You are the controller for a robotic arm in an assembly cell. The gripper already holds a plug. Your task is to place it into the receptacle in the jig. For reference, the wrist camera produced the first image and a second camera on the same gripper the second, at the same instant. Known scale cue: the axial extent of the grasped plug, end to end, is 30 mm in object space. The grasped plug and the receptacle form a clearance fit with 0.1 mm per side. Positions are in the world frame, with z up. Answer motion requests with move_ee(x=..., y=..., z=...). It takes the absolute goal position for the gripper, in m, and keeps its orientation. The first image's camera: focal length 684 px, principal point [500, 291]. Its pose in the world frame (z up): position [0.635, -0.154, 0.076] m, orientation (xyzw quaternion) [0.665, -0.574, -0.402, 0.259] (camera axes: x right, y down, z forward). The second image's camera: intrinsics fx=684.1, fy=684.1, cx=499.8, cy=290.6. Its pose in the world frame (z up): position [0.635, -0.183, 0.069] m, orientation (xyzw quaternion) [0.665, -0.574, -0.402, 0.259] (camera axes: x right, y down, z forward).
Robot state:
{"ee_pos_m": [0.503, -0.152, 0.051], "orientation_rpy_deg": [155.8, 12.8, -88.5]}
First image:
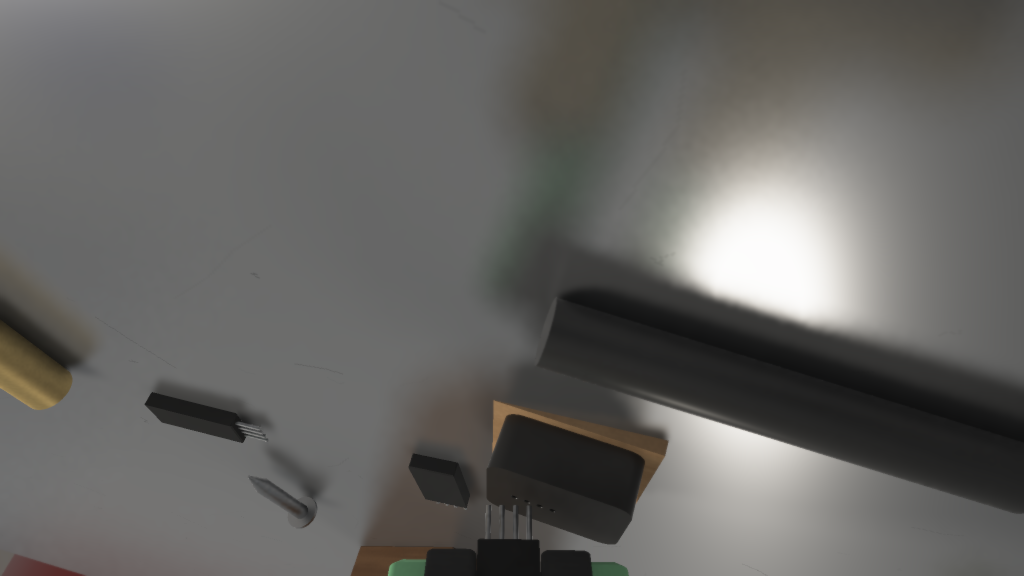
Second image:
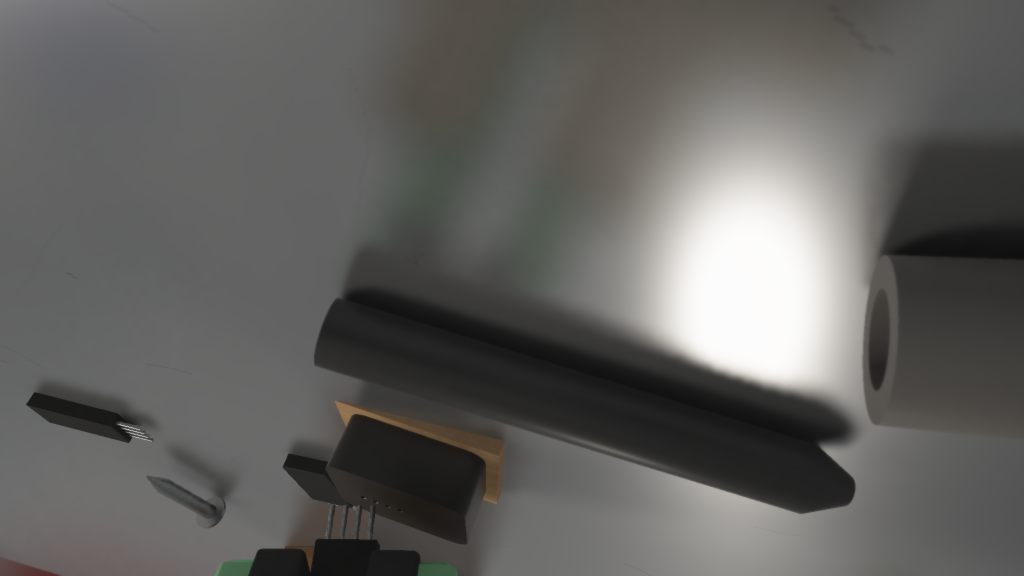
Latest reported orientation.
[155.8, 12.8, -88.5]
